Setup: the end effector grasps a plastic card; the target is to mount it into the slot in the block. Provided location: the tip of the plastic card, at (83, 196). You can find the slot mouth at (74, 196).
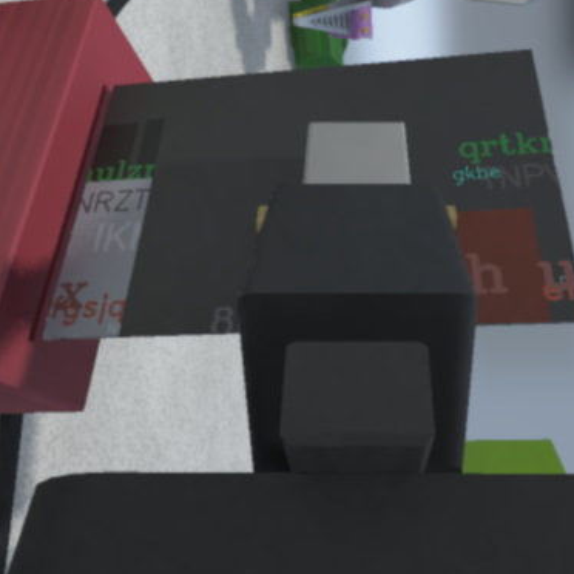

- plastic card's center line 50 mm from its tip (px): (346, 180)
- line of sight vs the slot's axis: 58°
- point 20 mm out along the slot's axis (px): (176, 189)
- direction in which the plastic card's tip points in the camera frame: [-0.99, 0.06, 0.12]
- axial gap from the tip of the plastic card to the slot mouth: 0.002 m
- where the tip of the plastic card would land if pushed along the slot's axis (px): (74, 197)
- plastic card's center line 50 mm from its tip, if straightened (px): (346, 179)
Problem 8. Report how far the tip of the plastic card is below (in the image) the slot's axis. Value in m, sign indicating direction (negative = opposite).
0.000
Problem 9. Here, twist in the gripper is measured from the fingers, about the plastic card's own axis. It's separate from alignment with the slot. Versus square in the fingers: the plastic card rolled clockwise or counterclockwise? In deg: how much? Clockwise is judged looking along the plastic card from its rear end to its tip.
counterclockwise, 10°
